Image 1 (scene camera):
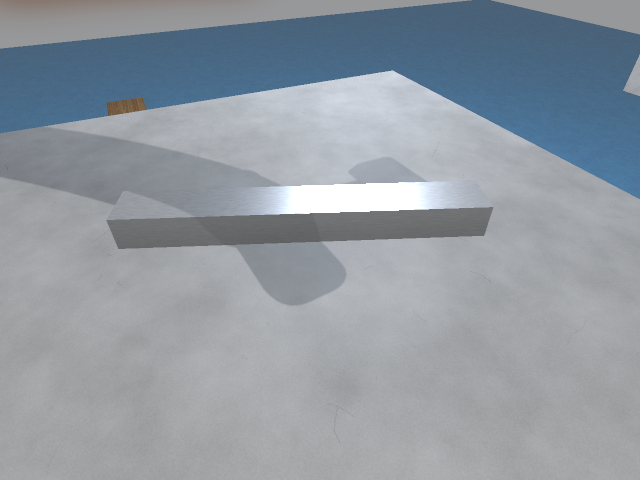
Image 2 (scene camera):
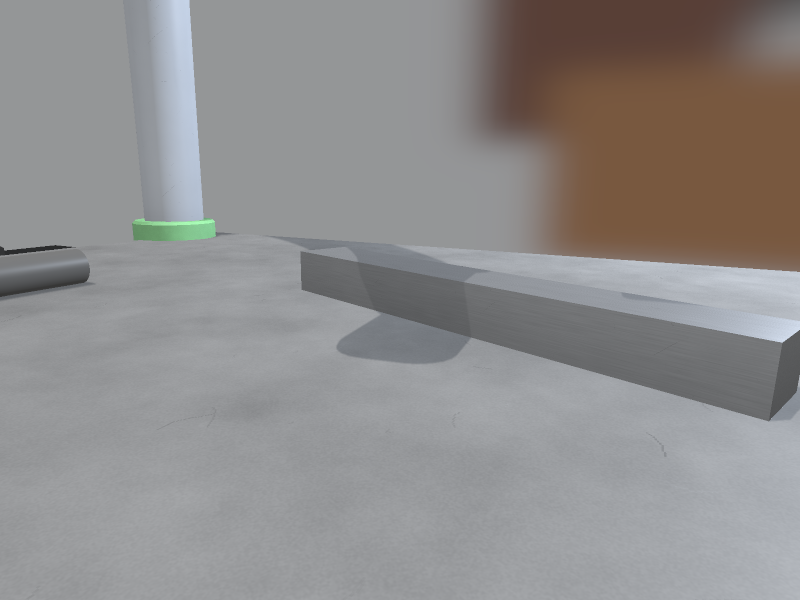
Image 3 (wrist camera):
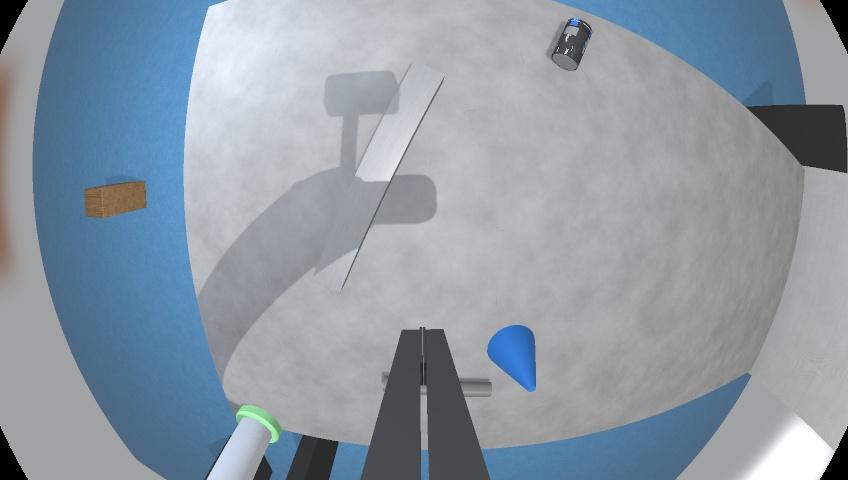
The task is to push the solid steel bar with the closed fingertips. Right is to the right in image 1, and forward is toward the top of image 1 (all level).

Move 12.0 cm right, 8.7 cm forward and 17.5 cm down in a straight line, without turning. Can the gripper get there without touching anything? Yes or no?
Yes
